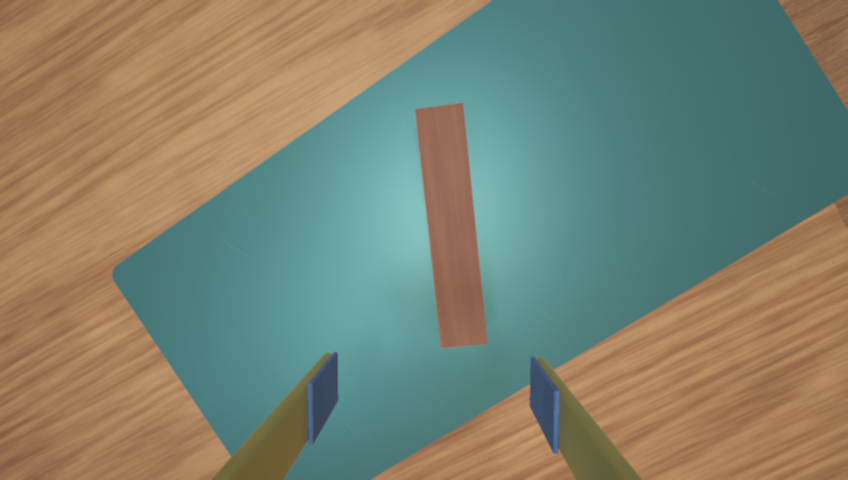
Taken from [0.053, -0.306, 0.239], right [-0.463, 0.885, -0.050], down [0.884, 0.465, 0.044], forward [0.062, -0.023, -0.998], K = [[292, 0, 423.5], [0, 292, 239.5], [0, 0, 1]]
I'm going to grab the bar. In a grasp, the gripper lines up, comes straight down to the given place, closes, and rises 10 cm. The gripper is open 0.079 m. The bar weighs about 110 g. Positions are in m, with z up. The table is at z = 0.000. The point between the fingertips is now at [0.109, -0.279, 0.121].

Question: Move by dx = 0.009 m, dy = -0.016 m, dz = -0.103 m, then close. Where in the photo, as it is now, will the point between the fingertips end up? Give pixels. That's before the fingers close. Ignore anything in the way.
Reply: [411, 309]

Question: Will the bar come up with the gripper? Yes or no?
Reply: No
